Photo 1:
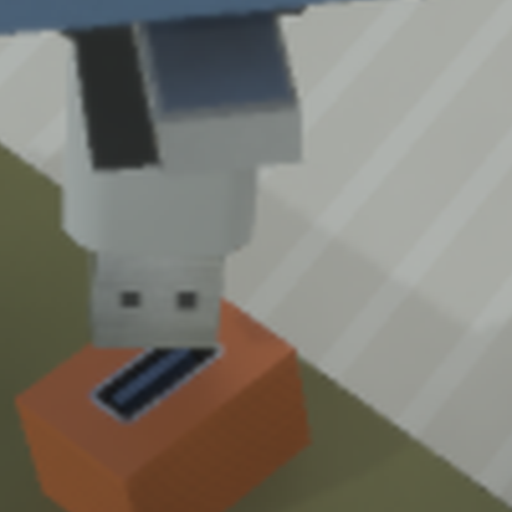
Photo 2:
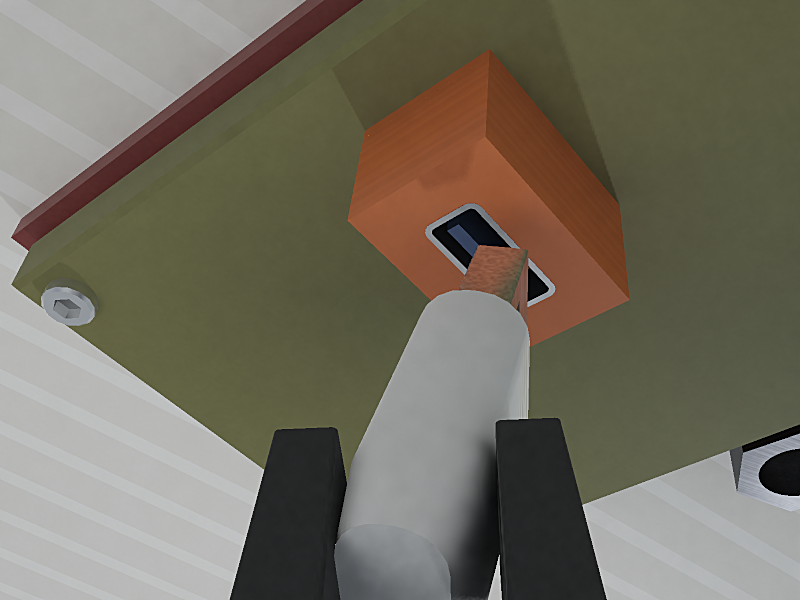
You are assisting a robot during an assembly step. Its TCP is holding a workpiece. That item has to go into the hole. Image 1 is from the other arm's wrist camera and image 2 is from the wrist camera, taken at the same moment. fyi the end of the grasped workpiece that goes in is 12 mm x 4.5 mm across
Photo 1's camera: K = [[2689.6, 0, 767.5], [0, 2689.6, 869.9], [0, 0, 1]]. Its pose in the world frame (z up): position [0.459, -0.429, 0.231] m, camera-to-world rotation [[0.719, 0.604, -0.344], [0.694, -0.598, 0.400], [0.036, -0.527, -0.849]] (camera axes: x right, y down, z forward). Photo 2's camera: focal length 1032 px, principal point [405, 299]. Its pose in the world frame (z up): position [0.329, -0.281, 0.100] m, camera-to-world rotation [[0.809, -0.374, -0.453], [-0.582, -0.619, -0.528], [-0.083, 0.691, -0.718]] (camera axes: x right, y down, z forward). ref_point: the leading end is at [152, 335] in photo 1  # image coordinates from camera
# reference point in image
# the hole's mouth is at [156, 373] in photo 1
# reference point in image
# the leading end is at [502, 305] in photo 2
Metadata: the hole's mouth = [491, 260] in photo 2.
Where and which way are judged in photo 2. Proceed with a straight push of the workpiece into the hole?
Not yet. Swing the workpiece's back end 9.7 degrees right and 12.7 degrees to the far side, pivoting on its leading end. Roll it 34.8 degrees counterclockwise, as seen from its back end. Shift the workpiece 1.1 mm left and 0.5 mm to the far side. Then push it straight in.
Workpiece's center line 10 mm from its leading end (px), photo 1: [157, 248]
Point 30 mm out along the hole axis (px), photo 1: [104, 146]
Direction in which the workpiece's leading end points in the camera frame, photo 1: [-0.21, 0.68, 0.70]
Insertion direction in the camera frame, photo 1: [-0.04, 0.53, 0.85]
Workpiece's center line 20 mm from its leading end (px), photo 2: [453, 445]
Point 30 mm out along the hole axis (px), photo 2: [481, 535]
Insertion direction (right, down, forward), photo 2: [0.08, -0.69, 0.72]
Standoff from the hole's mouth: 6.5 mm
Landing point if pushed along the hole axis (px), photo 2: [503, 257]
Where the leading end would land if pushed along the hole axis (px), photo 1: [163, 380]

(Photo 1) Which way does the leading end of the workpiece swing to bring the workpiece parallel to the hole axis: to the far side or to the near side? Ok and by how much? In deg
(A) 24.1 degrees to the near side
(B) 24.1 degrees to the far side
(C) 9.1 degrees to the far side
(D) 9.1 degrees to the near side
C
